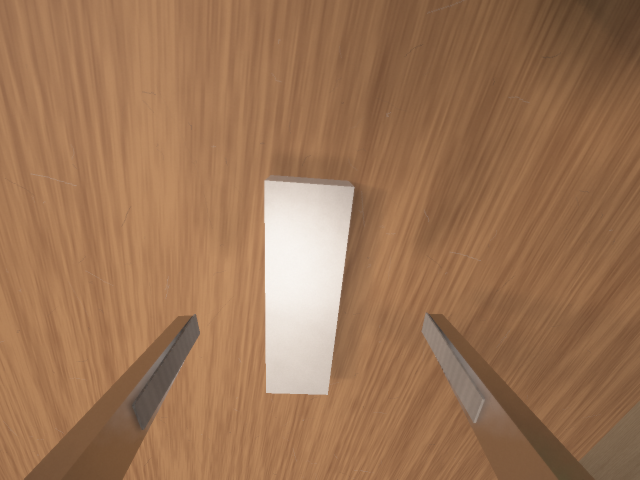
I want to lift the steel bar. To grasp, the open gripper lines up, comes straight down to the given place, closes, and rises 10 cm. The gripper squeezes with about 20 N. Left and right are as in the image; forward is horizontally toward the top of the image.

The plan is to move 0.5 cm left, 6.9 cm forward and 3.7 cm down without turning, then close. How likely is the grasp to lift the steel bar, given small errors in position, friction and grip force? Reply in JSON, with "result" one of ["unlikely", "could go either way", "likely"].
{"result": "unlikely"}

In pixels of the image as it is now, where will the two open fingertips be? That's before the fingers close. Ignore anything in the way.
(194, 158) and (403, 160)

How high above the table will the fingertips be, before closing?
0.7 cm

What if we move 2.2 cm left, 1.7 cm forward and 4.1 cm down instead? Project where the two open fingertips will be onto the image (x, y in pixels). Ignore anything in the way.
(185, 251) and (362, 251)
